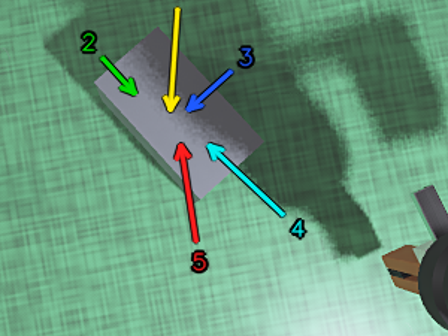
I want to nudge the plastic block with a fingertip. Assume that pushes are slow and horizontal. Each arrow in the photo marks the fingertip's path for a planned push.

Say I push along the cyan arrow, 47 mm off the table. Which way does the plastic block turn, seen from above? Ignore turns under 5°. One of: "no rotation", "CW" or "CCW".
no rotation
